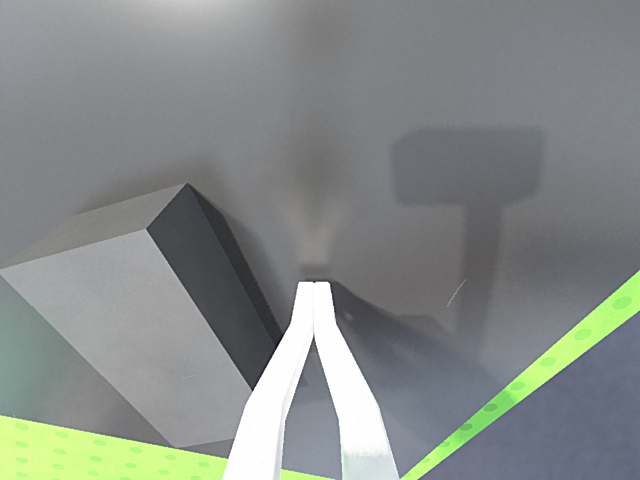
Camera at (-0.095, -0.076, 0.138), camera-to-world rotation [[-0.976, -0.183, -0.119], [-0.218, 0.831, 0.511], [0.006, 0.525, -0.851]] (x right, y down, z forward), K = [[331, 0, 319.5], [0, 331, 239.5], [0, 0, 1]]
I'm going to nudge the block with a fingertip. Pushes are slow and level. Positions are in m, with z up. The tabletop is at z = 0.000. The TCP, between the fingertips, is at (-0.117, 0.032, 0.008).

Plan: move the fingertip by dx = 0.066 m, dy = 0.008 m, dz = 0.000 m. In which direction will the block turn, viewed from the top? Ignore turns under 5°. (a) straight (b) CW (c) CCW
c
